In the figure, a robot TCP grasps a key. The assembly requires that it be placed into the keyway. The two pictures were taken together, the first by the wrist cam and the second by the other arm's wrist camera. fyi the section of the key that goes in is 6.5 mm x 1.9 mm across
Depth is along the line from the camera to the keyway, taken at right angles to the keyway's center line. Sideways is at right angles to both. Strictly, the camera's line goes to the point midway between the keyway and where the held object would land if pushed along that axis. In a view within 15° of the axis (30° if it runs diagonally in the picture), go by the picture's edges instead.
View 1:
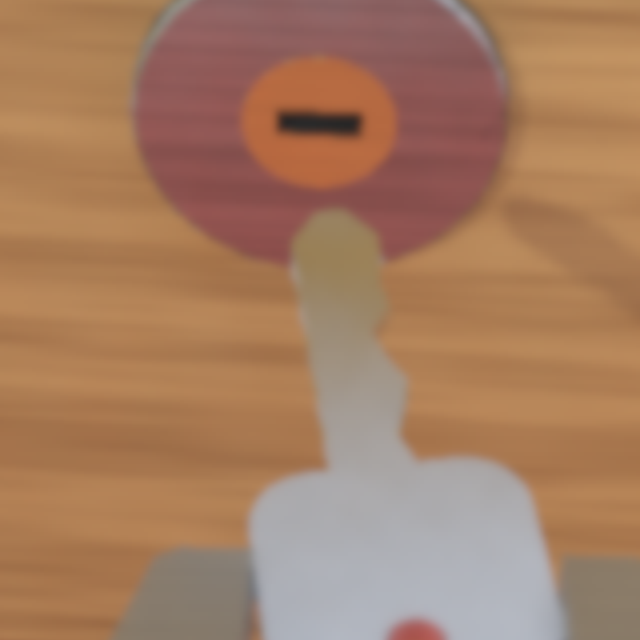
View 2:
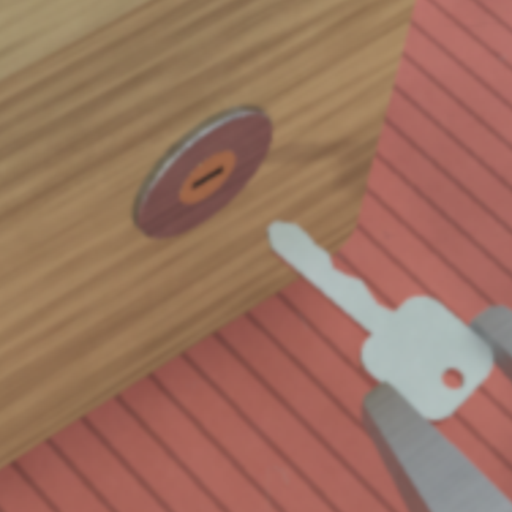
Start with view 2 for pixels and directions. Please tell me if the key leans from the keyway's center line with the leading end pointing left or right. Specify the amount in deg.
6 degrees left
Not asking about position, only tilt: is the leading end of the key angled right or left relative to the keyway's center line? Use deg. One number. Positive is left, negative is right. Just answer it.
6
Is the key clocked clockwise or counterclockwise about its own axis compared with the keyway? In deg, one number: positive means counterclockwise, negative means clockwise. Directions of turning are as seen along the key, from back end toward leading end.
3
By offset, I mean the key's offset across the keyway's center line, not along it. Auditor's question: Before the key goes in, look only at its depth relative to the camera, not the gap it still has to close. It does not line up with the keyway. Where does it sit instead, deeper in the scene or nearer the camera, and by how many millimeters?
Nearer the camera, 1 mm
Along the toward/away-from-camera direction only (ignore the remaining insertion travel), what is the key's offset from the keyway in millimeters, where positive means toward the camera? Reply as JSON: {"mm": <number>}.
{"mm": 1}
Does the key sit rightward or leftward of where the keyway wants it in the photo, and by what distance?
Rightward, 2 mm
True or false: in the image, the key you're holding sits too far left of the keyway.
False
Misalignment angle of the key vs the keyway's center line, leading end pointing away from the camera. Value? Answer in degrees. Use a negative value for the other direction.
-9
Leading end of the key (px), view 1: (329, 219)
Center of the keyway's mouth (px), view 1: (319, 123)
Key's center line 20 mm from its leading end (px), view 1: (368, 415)
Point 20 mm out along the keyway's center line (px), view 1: (307, 276)
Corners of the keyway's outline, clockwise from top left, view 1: (275, 108), (363, 112), (362, 138), (275, 133)
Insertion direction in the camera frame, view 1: [0.05, -0.67, 0.74]
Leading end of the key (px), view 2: (270, 227)
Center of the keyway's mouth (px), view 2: (207, 177)
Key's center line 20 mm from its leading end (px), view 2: (357, 302)
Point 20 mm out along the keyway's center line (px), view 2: (279, 254)
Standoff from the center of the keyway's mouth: 16 mm
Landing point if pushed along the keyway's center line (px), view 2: (214, 167)
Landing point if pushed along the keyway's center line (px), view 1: (337, 103)
